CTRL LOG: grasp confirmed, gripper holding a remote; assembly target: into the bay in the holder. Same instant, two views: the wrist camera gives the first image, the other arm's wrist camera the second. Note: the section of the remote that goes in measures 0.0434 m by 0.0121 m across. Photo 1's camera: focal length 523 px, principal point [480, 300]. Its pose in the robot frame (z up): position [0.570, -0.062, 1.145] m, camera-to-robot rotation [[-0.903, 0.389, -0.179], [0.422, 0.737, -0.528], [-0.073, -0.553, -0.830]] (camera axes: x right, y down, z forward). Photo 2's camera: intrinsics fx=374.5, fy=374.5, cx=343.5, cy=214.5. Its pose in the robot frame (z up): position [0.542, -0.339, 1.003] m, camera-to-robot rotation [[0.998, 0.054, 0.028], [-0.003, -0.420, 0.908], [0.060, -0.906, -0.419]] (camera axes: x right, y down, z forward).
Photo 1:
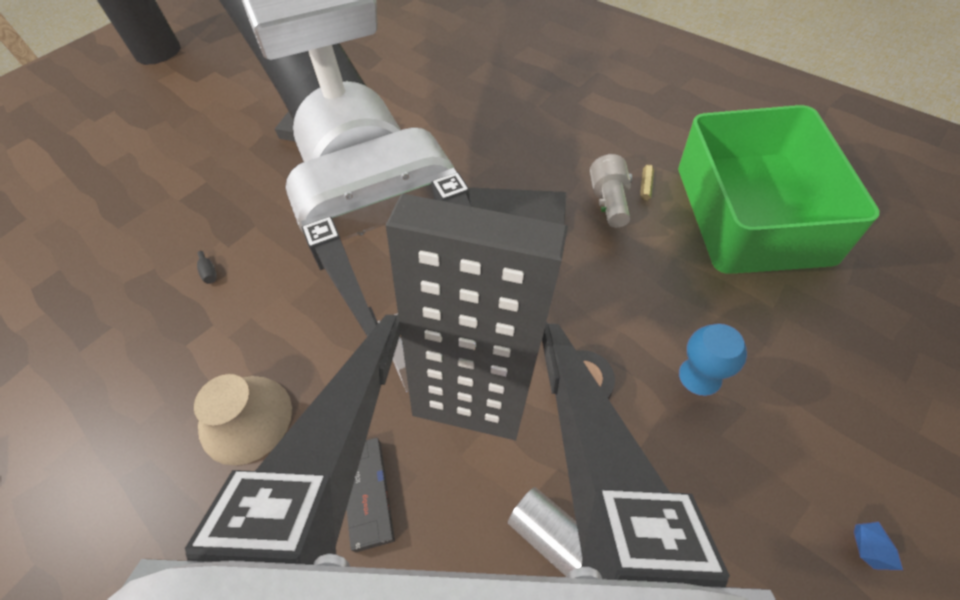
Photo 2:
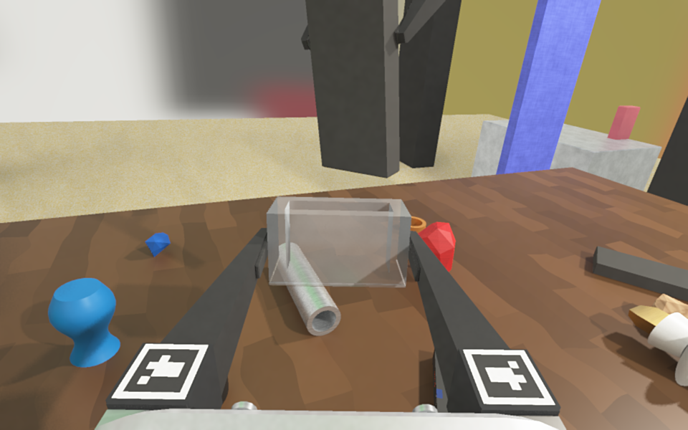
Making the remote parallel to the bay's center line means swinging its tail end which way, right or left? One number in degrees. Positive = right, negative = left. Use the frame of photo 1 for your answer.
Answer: -3
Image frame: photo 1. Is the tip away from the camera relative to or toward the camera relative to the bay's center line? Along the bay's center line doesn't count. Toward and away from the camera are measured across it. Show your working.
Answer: Photo 1: tip at [467, 415], bay at [446, 321]
Photo 2: tip at [359, 169], bay at [339, 205]
Let g be the gap along the axis, d the offset away from photo 1's camera, and s the offset to the right in photo 1
s ≈ 5.7 mm
In photo 1 it looks -39.8 mm out along the axis: 0.44 g + 0.9 d - 0.02 s = -39.8
In photo 2 it looks 20.1 mm out along the axis: 0.96 g - 0.26 d + 0.09 s = 20.1
Solving: g = 7.5 mm, d = -47.7 mm
So: Toward
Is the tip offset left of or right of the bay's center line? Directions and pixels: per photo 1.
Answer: Right
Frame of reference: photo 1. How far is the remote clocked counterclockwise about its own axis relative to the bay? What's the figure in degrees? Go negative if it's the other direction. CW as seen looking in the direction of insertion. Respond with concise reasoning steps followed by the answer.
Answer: Across its tip, its midline runs from [418, 404] to [516, 427]
Matched to the bay, that would run from [419, 435] to [512, 396]
So it's rolled about 38° clockwise
So: -38
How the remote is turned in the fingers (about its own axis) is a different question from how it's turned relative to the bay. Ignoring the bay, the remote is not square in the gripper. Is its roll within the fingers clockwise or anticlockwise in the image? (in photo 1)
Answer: Clockwise
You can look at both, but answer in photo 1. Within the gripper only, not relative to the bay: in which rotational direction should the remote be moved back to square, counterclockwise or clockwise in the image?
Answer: Counterclockwise
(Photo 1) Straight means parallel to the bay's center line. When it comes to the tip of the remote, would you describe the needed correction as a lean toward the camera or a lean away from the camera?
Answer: Away
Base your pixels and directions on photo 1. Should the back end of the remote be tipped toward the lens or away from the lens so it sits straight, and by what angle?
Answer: Toward the lens, 9°
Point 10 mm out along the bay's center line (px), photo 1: [445, 311]
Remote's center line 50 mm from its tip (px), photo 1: [470, 352]
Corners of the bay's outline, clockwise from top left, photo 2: [289, 200], [389, 202], [393, 211], [284, 209]
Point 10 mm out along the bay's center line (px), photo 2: [339, 183]
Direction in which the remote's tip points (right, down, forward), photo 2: [0.07, 0.90, 0.42]
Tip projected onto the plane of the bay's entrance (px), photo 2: [358, 182]
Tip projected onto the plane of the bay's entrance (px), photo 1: [467, 420]
